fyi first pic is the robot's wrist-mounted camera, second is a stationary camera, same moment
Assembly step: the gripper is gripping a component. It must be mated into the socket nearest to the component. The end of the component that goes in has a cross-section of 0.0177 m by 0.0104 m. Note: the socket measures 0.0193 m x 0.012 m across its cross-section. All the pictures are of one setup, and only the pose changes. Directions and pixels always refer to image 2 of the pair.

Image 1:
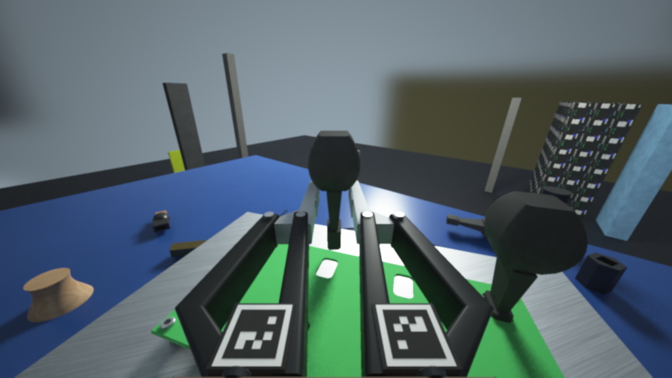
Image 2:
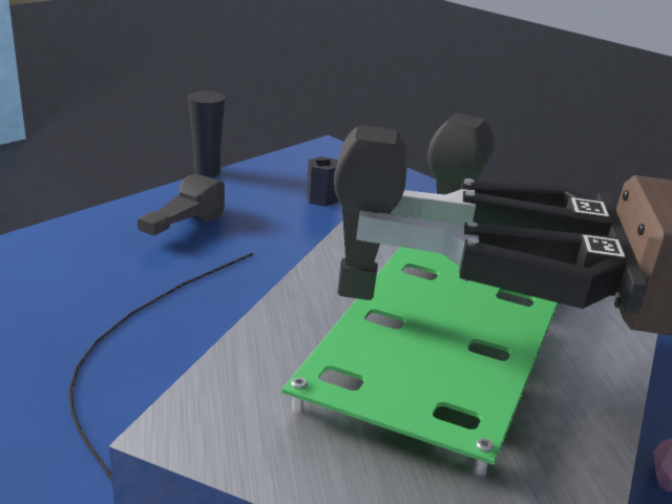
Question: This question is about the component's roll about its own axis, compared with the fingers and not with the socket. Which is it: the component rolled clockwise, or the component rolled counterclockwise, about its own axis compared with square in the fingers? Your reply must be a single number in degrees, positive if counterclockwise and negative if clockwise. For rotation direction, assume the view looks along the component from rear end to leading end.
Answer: 0

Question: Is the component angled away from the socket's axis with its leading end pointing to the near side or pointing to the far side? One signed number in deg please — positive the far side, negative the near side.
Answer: 1

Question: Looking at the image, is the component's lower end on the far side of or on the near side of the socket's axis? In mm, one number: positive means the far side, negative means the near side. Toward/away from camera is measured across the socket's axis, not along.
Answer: 5.2

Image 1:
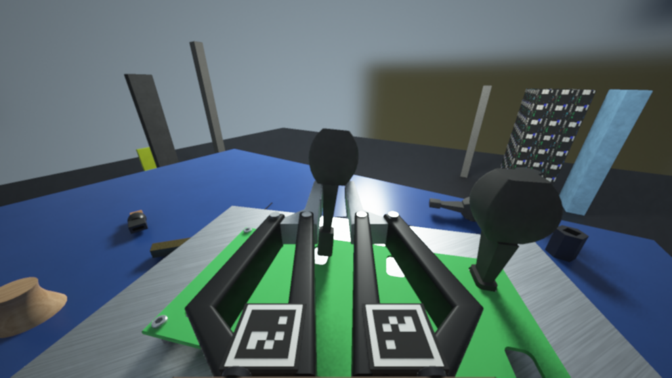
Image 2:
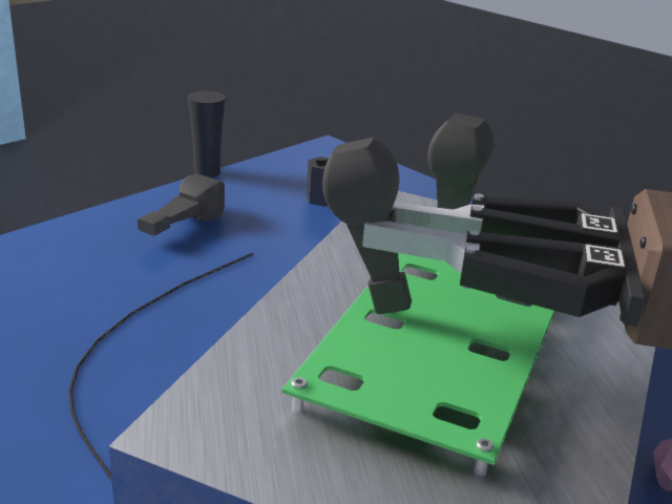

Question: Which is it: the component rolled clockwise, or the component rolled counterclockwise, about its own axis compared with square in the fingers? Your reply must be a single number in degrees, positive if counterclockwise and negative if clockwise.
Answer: 1

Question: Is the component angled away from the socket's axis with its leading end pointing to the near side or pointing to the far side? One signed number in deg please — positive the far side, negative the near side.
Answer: -7

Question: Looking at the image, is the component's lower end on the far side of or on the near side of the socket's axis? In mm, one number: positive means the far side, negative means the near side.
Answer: 3.2

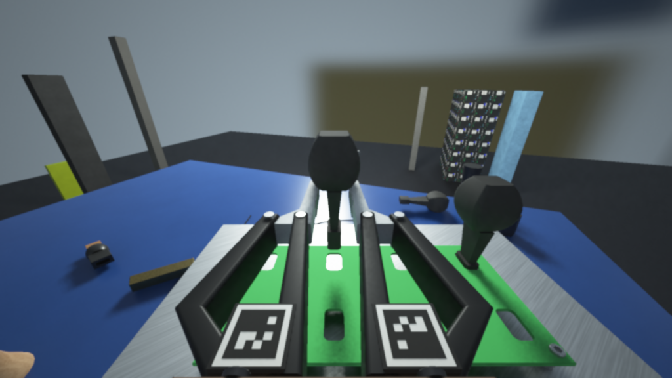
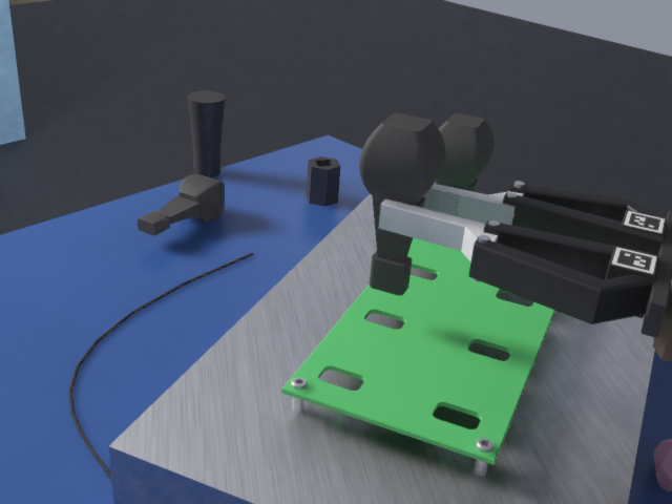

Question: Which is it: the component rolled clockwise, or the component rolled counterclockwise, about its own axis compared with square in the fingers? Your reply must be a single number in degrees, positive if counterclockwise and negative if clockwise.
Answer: 0

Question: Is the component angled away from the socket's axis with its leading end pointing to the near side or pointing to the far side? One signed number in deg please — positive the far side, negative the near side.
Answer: 0

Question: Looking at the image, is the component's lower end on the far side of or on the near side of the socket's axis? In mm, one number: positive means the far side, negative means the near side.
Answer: 0.0

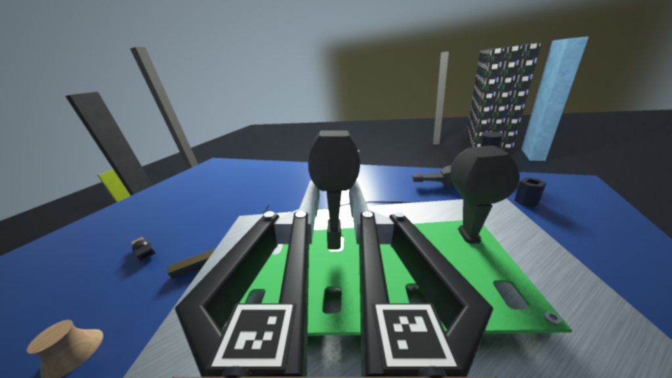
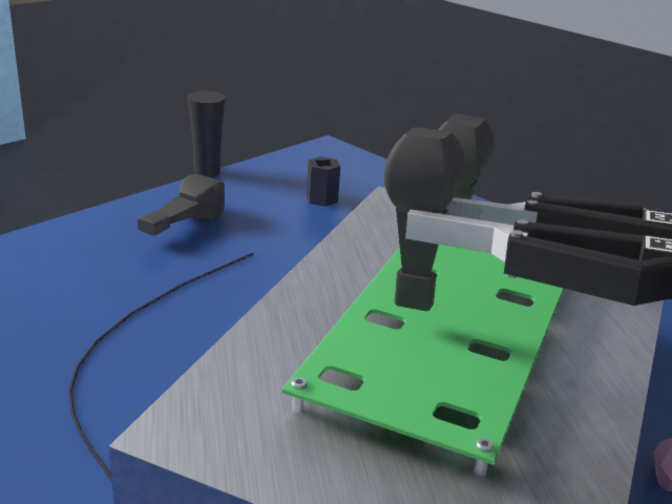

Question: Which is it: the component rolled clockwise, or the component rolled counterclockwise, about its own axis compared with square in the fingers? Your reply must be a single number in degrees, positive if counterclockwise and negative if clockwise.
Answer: 0

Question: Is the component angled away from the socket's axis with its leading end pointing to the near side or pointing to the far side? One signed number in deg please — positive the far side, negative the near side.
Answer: -8

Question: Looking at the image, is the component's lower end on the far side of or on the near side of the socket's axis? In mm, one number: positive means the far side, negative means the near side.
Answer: -3.2

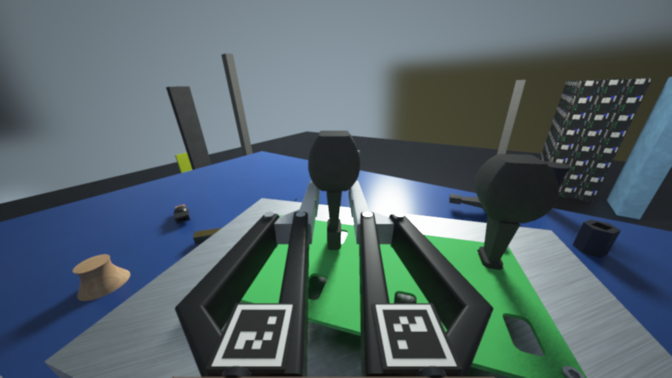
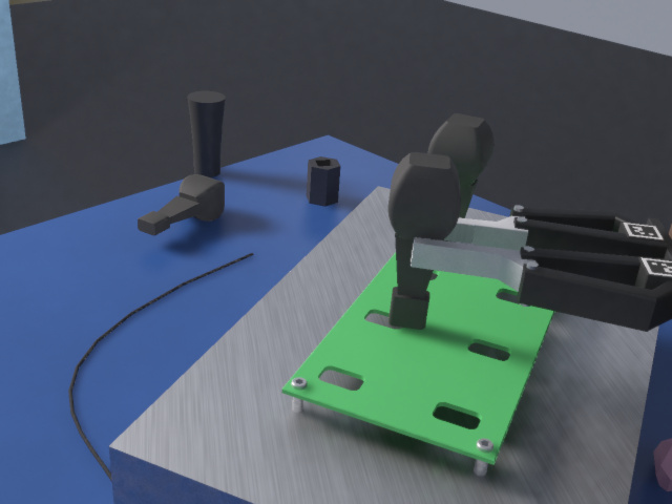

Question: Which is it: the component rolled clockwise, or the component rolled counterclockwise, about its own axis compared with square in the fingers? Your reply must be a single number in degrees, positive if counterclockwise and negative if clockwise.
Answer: 0

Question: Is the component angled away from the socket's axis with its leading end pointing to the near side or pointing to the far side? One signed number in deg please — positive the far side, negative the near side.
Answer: -3

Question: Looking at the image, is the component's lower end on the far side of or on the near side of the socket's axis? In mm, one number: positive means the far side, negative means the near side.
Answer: -3.4
